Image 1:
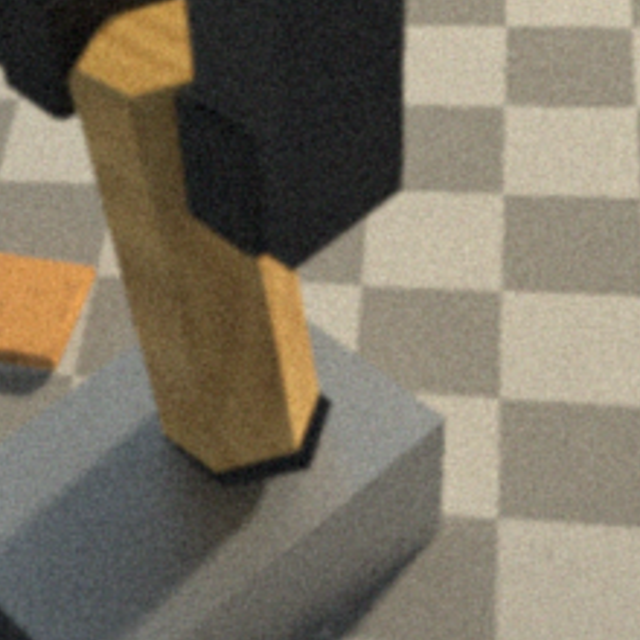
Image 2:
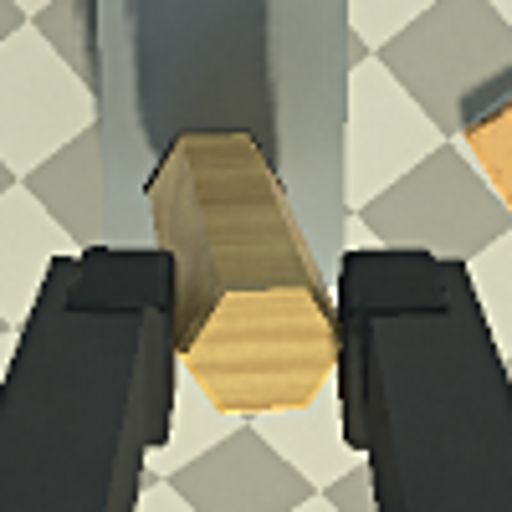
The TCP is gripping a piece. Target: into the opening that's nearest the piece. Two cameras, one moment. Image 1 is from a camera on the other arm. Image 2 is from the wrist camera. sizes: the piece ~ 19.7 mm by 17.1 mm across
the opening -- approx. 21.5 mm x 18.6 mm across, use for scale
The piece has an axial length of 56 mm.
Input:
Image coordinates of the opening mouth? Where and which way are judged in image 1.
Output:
(248, 420)

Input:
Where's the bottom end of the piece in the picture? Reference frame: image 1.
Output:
(241, 417)

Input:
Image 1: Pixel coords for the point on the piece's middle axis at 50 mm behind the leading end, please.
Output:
(169, 89)

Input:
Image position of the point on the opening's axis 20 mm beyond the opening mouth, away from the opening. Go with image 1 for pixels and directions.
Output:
(238, 313)

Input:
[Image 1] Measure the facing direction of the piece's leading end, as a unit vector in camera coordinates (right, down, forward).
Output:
[0.23, 0.73, 0.65]

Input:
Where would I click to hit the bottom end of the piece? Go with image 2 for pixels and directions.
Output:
(214, 186)

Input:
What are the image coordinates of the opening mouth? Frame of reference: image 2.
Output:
(214, 189)

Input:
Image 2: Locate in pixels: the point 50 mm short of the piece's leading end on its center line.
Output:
(258, 329)

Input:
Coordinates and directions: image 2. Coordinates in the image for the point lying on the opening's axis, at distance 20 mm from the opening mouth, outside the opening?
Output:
(209, 238)

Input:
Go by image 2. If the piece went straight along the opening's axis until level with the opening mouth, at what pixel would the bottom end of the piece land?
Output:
(214, 183)

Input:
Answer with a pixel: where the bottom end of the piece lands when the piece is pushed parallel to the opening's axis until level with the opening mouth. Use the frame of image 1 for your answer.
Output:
(242, 424)

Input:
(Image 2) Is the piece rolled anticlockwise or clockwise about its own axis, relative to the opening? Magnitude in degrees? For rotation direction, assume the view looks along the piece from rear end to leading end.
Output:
0 degrees

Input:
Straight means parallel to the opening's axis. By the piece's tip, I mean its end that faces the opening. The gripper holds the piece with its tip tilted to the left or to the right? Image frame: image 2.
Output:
The tip is tilted to the left.

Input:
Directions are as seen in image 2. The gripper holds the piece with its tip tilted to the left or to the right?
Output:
The tip is tilted to the left.

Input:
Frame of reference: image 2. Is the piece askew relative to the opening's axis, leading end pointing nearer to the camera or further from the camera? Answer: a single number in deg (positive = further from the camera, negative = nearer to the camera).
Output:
1

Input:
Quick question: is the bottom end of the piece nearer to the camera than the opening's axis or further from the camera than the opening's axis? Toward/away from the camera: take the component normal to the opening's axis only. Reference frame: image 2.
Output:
nearer

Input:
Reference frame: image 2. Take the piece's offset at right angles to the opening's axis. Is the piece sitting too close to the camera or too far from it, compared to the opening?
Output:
Too close
